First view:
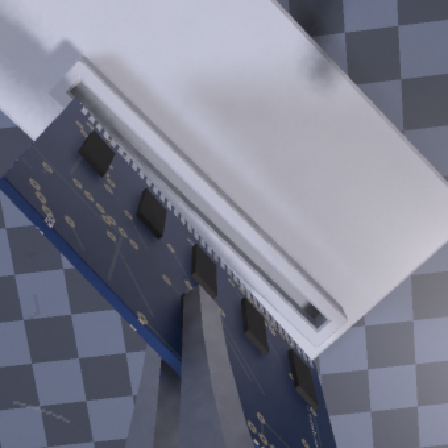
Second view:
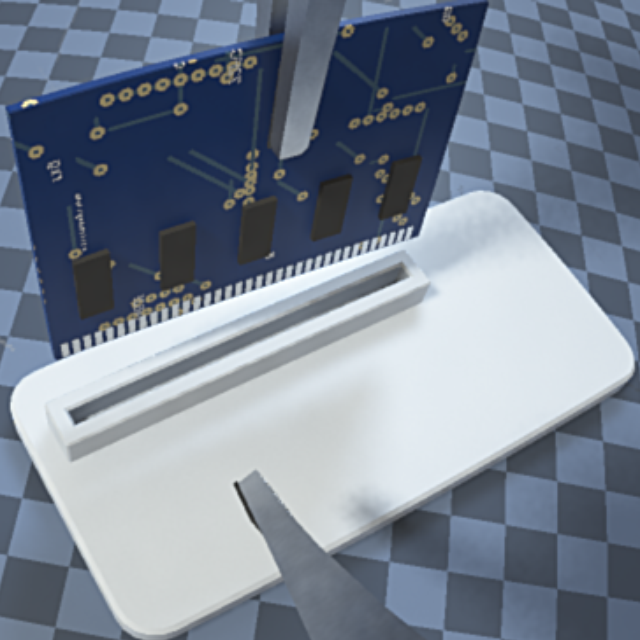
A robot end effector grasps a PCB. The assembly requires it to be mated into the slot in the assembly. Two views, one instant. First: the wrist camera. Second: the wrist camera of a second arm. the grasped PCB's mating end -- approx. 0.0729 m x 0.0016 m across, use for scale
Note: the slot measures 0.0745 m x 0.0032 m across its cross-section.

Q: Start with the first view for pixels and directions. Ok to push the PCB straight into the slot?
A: No. Swing the PCB's rear end 2° toward the viewer, pivoting on its leading end. Roll it 5° anticlockwise, as seen from its rear end. Move the PCB 2 mm to the right and 2 mm toward the viewer. Then guide it straight in.
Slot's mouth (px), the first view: (203, 210)
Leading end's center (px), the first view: (198, 239)
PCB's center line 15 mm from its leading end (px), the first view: (197, 268)
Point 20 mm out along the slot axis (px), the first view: (206, 240)
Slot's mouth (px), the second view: (251, 336)
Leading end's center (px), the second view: (248, 289)
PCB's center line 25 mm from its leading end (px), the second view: (259, 189)
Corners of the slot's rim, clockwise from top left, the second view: (67, 409), (401, 264), (410, 275), (75, 423)
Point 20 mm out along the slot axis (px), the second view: (265, 271)
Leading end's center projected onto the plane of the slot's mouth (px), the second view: (241, 327)
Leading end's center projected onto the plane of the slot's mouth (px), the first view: (197, 221)
